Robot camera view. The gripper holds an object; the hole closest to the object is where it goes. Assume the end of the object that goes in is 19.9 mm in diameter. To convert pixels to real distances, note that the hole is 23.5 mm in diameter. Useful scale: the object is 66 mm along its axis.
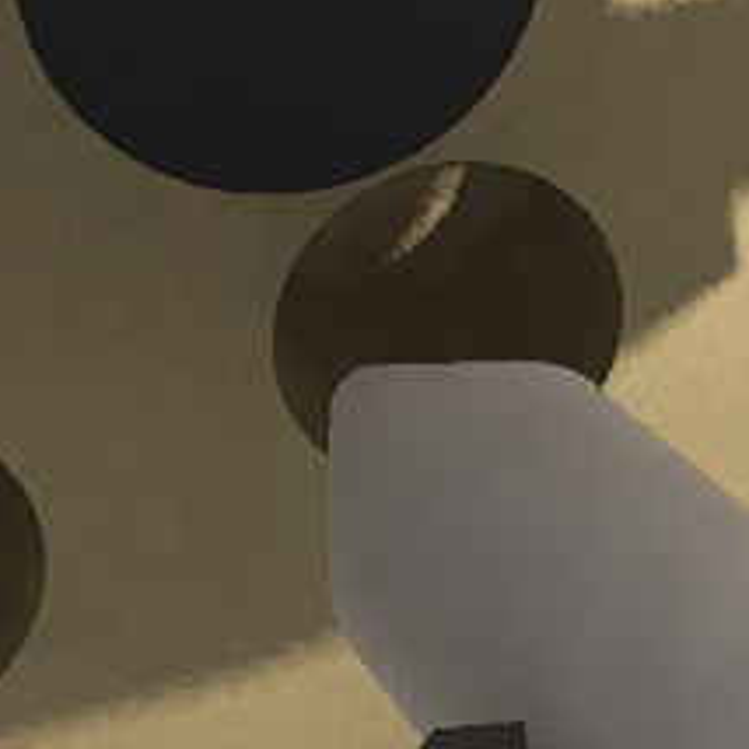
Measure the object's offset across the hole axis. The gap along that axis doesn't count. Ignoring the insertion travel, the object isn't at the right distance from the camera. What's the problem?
It's too far from the camera.
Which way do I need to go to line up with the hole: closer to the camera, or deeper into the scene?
Closer to the camera.
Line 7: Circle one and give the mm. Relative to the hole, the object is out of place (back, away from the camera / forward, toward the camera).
Back, away from the camera, 1.6 mm
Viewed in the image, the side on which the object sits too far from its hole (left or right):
Left
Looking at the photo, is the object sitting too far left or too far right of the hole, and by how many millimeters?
Too far left, 6.6 mm
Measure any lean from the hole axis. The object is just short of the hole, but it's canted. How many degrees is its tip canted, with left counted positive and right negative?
+17°
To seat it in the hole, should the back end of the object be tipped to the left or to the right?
left
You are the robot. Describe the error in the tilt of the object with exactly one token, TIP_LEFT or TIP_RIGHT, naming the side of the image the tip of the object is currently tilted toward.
TIP_LEFT
